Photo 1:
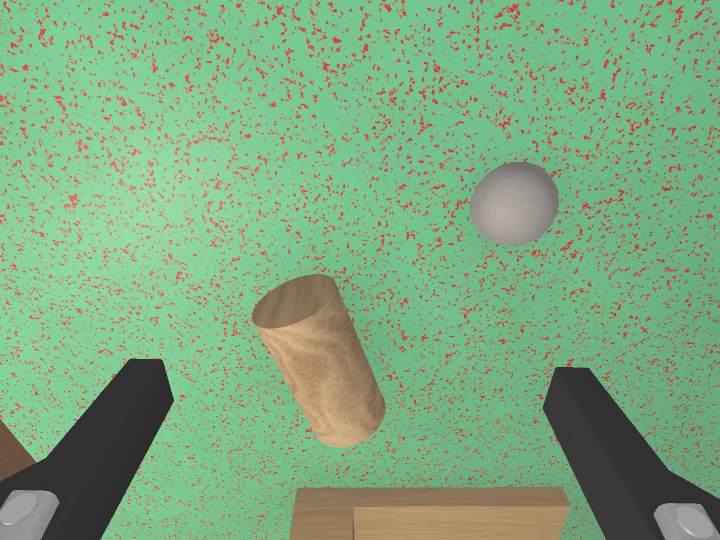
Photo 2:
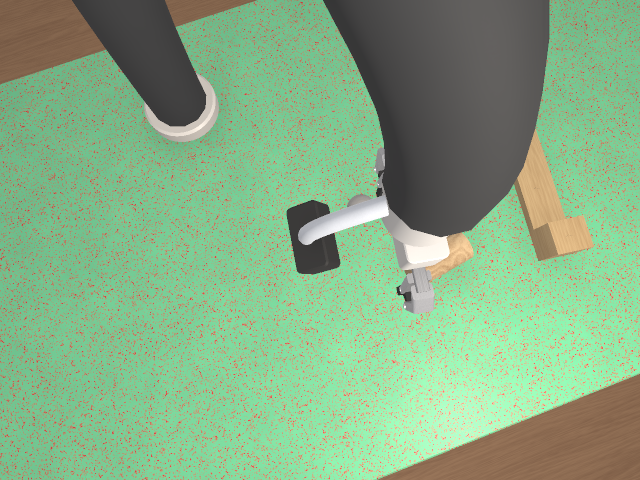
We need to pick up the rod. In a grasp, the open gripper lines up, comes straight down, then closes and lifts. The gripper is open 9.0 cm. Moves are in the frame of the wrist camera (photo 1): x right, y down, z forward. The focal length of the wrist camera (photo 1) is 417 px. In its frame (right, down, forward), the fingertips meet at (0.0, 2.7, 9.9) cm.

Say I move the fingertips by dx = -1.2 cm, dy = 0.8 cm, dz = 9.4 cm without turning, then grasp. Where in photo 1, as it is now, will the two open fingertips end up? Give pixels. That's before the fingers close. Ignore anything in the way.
(236, 344) and (431, 348)

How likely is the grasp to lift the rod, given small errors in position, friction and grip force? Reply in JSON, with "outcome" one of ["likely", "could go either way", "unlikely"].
{"outcome": "likely"}
